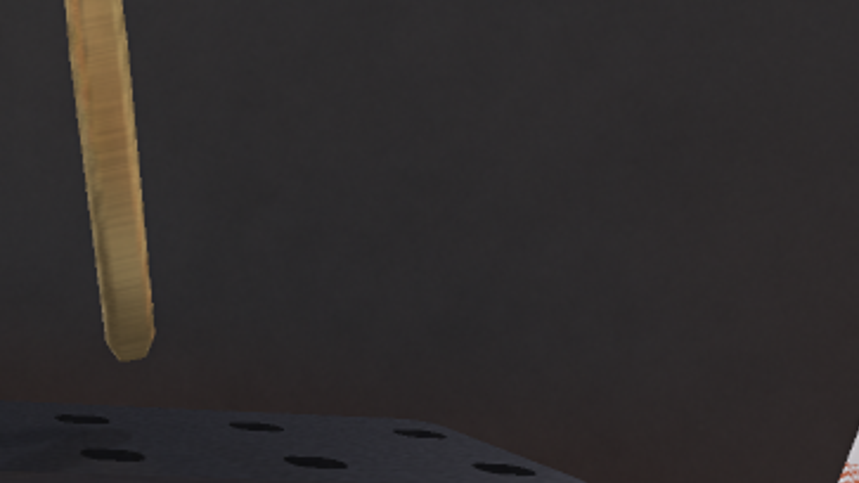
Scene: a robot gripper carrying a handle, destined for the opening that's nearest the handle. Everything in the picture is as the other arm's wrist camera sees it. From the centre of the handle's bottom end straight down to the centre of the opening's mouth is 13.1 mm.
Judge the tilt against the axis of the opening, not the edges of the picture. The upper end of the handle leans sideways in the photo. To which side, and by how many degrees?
Left, 12°
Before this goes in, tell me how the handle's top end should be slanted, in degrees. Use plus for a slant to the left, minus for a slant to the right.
-12°
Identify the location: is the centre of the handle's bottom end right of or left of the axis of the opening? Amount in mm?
8.4 mm right
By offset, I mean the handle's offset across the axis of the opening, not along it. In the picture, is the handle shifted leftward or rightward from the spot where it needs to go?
It's shifted rightward.
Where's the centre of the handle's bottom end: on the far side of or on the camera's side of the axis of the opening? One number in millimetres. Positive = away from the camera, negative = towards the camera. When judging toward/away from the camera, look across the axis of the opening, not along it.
1.6
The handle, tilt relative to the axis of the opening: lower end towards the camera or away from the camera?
away
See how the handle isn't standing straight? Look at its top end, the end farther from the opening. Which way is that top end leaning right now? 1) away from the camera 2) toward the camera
2
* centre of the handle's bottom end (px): [132, 356]
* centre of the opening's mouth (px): [82, 419]
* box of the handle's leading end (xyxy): [118, 352, 146, 361]
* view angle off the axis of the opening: 77°
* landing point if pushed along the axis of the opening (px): [124, 421]
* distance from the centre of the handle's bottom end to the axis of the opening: 8.6 mm
